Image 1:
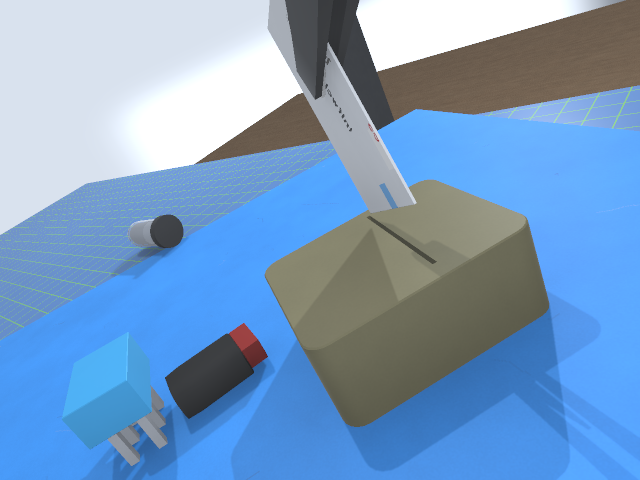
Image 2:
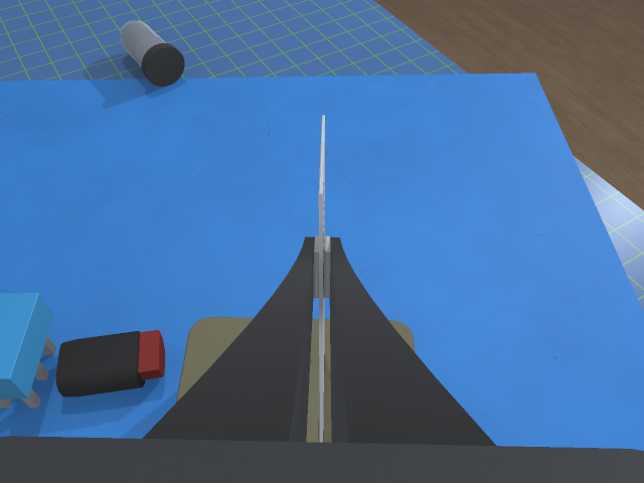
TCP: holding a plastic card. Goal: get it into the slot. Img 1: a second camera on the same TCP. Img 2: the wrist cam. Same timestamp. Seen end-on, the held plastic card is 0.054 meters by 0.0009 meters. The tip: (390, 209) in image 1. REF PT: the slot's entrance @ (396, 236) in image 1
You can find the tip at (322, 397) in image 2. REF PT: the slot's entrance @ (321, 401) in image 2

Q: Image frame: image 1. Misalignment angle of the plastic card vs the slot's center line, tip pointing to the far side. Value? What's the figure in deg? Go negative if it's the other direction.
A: -20
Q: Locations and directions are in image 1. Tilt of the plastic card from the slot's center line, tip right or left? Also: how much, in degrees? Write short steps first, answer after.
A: Tip at (390, 209)
50 mm back along its center line: (321, 85)
If it were straight, that would be at (337, 76)
The difference has a component of 18.9 px left
At about 3.02 px/mm, that's 18.9 / 3.02 = 6.3 mm
Its top leans asin(6.3 / 50) = 7° that way, so its tip points right
Final answer: Right, 7°
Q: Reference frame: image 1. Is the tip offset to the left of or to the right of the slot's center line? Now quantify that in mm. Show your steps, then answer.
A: Tip at (390, 209), slot at (396, 236)
Gap along the axis ≈ 13.5 mm
Pushed straight in, it lands at (402, 239)
Its miss has a component of 4.0 px right
Scale that way ≈ 2.7 px/mm
Offset = 4.0 / 2.7 = 1.5 mm
Final answer: Right, 1.5 mm
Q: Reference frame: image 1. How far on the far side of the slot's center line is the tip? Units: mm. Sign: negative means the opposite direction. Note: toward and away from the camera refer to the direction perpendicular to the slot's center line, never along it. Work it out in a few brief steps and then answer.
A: Image 1: tip at (390, 209), slot at (396, 236)
Image 2: tip at (322, 397), slot at (321, 401)
Let g be the gap along the axis, d the offset away from image 1's camera, and s the offset to the right in image 1
s ≈ 1.5 mm
In image 1 it looks 10.0 mm out along the axis: 0.88 g + 0.48 d = 10.0
In image 2 it looks 1.4 mm out along the axis: 0.39 g + 0.88 d - 0.27 s = 1.4
Solving: g = 13.5 mm, d = -3.9 mm
Final answer: -3.9
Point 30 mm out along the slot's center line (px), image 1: (368, 167)
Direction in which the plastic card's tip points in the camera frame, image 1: [0.49, 0.87, 0.06]
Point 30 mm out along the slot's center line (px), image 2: (322, 362)
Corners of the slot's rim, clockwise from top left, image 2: (320, 334), (324, 334), (322, 481), (317, 481)
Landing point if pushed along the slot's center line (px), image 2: (321, 413)
